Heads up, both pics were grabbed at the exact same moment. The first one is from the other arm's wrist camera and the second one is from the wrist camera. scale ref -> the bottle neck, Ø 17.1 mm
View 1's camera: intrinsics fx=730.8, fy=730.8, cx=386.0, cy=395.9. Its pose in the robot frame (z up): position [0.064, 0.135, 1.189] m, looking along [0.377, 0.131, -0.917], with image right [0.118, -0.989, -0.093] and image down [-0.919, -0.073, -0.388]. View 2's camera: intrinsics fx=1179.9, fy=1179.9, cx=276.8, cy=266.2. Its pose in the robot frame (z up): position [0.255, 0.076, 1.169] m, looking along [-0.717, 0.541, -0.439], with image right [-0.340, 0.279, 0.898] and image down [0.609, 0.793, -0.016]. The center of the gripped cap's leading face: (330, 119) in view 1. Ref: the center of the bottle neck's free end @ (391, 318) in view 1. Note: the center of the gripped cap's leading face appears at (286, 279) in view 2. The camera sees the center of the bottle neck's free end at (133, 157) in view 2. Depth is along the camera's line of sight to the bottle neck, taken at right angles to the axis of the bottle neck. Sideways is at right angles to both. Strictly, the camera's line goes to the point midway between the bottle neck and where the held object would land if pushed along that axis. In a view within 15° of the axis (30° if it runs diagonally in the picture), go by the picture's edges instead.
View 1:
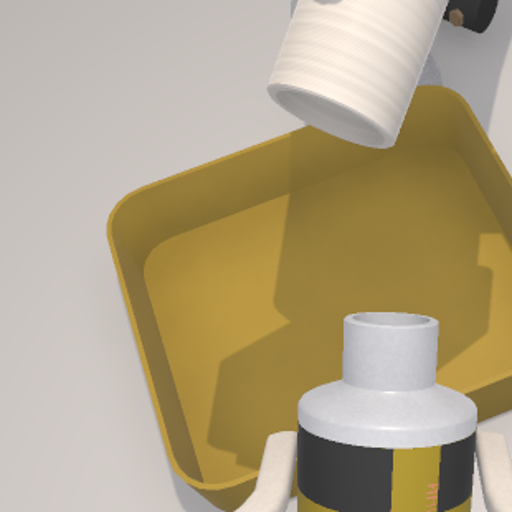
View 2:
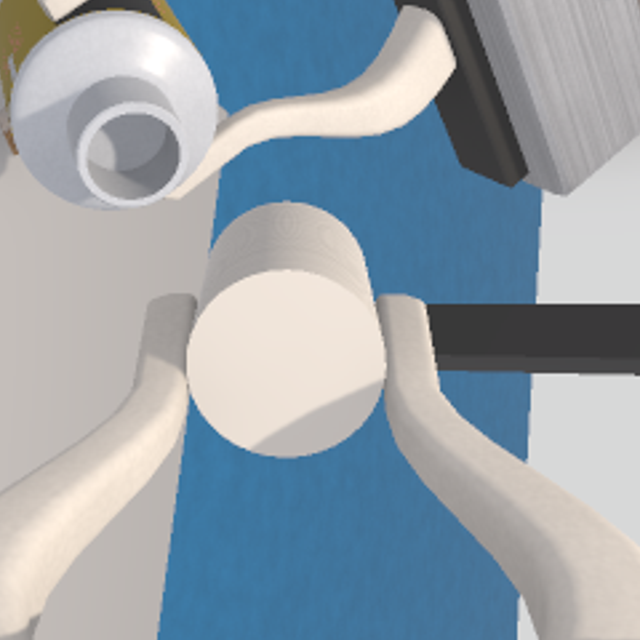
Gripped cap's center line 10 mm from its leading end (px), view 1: (353, 56)
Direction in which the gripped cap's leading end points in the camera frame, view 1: [-0.36, 0.93, 0.09]
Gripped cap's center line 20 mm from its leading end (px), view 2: (286, 330)
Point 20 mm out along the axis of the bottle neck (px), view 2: (158, 216)
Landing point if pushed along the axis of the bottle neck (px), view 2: (228, 177)
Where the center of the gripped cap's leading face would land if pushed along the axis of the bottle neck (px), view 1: (327, 325)

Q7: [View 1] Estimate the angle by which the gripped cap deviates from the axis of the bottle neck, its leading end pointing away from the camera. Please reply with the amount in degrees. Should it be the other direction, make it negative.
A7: -8

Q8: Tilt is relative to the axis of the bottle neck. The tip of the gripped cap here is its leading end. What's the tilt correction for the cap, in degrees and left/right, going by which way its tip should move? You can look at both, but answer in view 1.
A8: 19° right

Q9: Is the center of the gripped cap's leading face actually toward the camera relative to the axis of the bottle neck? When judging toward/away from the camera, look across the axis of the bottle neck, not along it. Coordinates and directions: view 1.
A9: Yes

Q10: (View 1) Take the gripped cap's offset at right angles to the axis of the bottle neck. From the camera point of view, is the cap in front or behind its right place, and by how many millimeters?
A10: In front, 10.5 mm

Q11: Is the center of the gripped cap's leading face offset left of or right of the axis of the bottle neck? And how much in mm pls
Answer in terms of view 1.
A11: Left, 11.1 mm

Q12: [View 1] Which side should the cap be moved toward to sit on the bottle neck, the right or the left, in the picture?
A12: right

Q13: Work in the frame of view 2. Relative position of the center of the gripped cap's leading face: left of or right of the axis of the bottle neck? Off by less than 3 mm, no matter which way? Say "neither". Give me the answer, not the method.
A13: Right

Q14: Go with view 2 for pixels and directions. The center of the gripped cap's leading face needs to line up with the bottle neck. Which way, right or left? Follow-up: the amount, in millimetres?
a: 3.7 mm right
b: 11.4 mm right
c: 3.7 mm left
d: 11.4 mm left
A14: d

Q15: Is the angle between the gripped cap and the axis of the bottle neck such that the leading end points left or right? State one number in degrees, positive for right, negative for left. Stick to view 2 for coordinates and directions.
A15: 9
